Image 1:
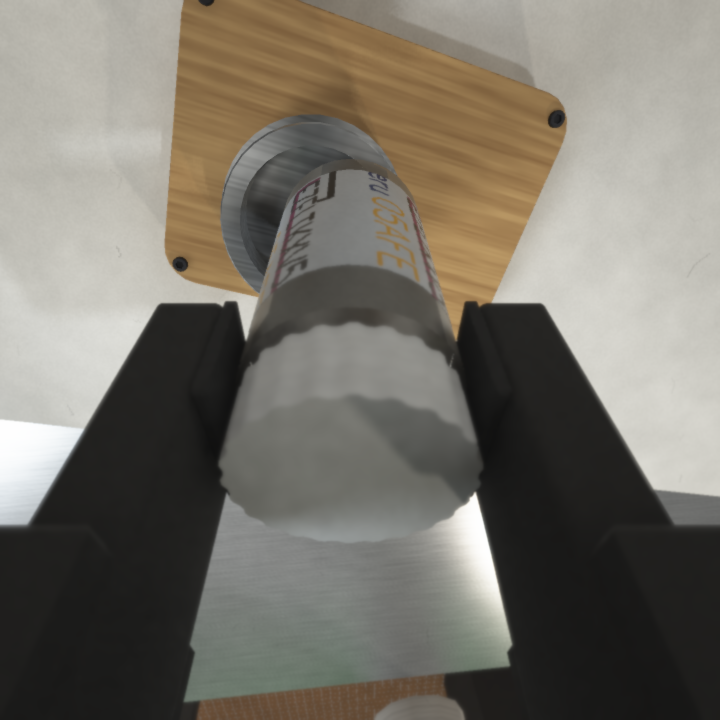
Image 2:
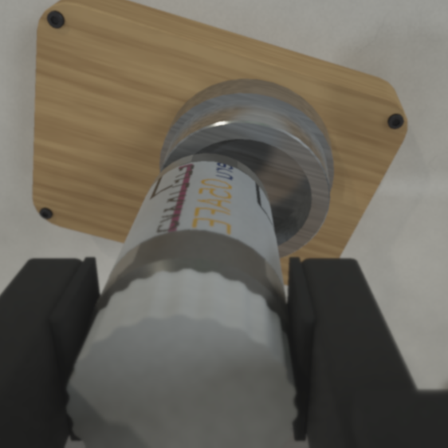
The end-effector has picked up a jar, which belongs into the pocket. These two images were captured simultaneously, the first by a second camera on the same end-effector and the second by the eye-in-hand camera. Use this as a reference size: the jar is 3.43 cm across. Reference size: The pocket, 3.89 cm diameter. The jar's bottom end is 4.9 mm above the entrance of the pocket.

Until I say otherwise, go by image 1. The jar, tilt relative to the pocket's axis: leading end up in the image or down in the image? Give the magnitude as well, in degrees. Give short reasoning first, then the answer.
Leading end at [350, 227]
50 mm back along its center line: [350, 357]
If it were straight, that would be at [377, 291]
The difference has a component of 68.6 px down in the image
At about 5.76 px/mm, that's 68.6 / 5.76 = 11.9 mm
Its tail end leans asin(11.9 / 50) = 14° that way, so its leading end points up in the image
=> 14° up
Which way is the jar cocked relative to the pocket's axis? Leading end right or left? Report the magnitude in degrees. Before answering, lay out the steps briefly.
Leading end at [350, 227]
50 mm back along its center line: [350, 357]
If it were straight, that would be at [377, 291]
The difference has a component of 24.2 px left
At about 6.22 px/mm, that's 24.2 / 6.22 = 3.9 mm
Its tail end leans asin(3.9 / 50) = 4° that way, so its leading end points right
=> 4° right
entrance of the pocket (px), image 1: [314, 227]
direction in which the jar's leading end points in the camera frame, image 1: [0.00, -0.67, 0.74]
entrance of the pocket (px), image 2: [242, 200]
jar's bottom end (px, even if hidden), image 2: [208, 211]
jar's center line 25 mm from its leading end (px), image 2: [203, 252]
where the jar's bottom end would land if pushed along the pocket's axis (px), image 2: [210, 201]
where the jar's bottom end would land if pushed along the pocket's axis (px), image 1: [349, 224]
